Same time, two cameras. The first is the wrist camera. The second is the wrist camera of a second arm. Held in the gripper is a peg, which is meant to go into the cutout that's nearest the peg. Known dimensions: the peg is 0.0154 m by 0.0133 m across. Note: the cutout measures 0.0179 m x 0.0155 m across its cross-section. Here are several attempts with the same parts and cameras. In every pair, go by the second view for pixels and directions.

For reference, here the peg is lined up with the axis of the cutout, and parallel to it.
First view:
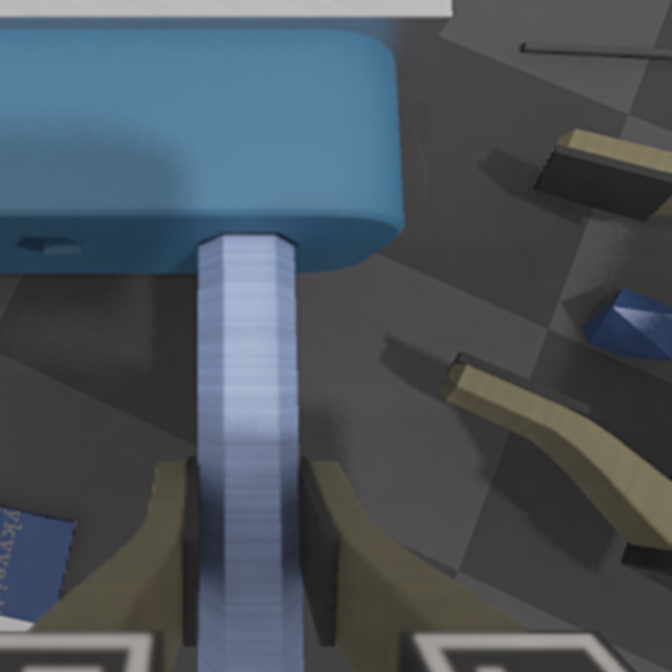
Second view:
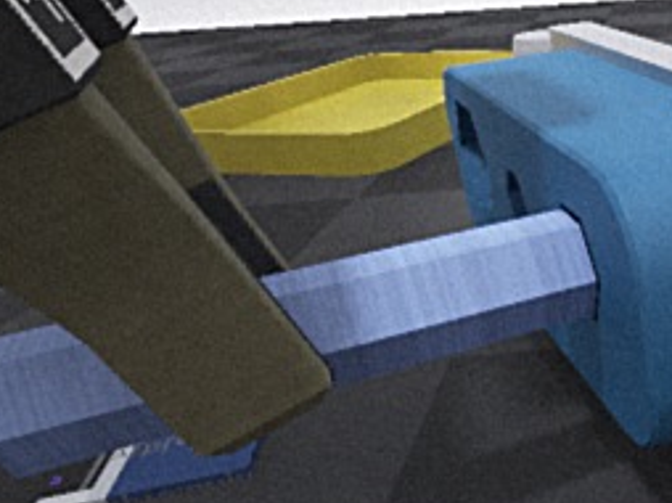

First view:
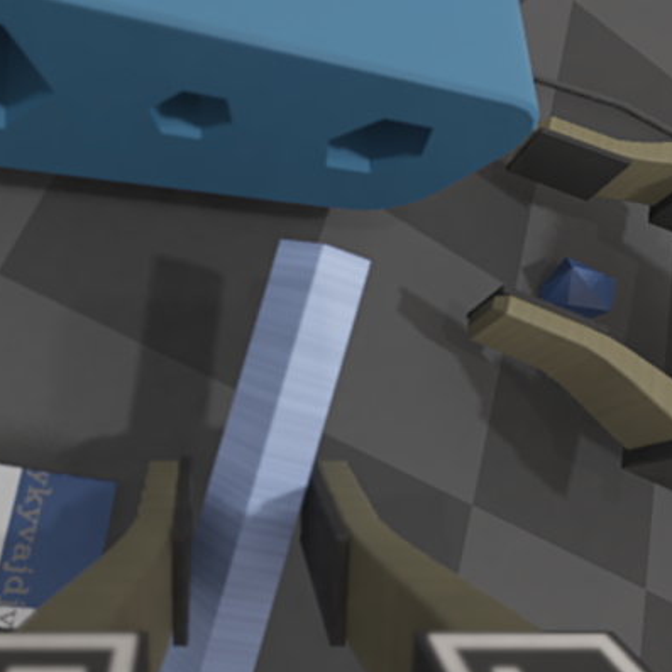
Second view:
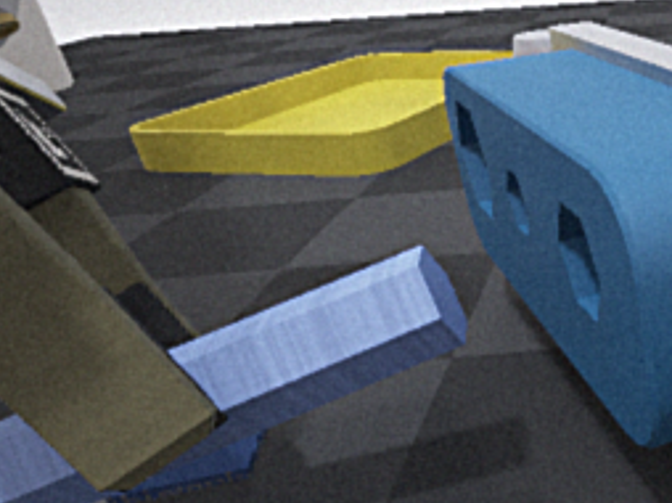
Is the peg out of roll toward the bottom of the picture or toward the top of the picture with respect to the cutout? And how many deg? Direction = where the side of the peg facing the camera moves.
up, 3°
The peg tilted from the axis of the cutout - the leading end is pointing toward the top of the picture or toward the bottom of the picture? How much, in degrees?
up, 9°
